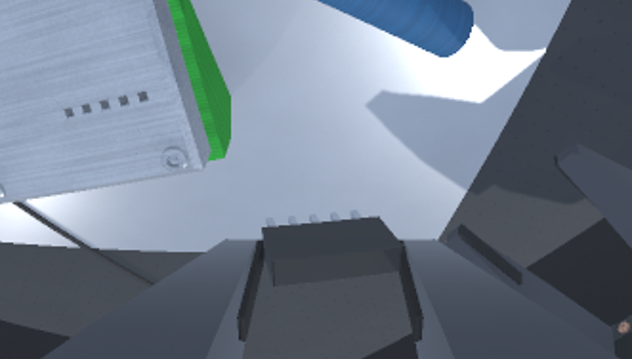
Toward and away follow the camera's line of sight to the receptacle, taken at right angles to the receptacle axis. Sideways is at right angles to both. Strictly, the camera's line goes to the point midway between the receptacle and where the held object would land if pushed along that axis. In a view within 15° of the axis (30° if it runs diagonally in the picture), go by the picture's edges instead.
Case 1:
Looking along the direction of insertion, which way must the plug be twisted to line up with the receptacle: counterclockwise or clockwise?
counterclockwise
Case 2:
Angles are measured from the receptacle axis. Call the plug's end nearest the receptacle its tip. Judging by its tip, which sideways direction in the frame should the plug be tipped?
Right
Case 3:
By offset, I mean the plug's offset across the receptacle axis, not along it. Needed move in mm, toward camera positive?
5.1 mm
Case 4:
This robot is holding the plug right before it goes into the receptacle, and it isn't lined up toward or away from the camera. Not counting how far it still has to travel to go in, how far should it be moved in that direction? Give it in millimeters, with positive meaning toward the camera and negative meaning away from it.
+5.1 mm
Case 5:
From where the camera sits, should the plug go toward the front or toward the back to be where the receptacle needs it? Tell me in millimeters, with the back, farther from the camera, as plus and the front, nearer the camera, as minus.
-5.1 mm
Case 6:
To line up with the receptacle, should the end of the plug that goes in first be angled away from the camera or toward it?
toward
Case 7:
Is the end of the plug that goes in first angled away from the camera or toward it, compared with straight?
away
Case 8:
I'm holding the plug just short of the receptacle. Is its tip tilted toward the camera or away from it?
Away from the camera.
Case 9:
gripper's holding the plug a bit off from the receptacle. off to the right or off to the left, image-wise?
to the right
